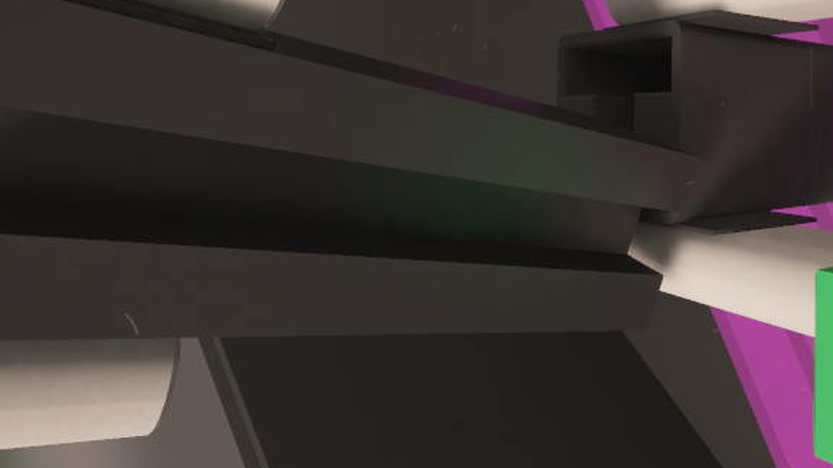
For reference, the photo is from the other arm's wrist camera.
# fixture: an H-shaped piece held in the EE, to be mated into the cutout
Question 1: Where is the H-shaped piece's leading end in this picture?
(623, 215)
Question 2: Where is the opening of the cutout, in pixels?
(612, 121)
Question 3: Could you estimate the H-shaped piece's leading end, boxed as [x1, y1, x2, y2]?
[563, 126, 693, 317]
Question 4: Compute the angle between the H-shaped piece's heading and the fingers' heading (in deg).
0°
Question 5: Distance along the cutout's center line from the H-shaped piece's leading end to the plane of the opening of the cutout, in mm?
3 mm
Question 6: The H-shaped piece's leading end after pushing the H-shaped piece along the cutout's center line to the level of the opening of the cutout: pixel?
(635, 214)
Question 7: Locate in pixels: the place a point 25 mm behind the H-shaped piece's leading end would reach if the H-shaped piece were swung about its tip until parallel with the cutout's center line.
(480, 231)
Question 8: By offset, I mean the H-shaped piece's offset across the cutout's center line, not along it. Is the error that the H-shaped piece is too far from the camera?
No
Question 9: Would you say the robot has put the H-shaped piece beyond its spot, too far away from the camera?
No
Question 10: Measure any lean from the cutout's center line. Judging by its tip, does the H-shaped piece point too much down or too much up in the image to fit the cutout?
down
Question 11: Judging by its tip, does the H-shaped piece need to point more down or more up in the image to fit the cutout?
up
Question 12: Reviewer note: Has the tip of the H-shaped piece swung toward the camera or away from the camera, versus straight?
The tip has swung 2° away from the camera.
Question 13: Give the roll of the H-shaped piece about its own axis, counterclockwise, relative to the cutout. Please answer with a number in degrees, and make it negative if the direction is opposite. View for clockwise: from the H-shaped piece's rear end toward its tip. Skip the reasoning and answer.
-13
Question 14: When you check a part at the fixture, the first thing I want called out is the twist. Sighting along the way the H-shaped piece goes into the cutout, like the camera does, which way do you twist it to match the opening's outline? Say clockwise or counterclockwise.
counterclockwise
